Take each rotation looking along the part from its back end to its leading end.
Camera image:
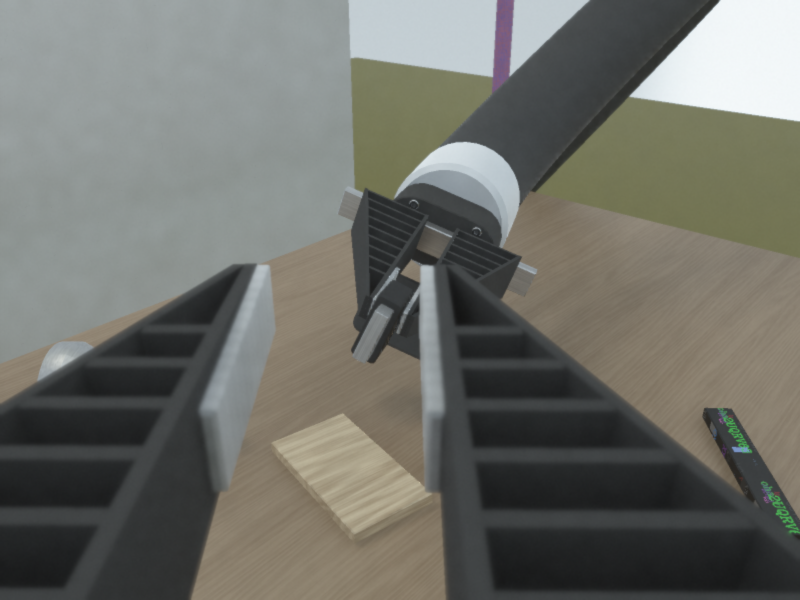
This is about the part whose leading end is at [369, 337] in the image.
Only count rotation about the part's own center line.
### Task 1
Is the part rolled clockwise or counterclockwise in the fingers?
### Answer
counterclockwise

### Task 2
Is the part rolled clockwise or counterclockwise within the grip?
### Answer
counterclockwise

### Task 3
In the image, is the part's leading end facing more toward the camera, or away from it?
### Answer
toward
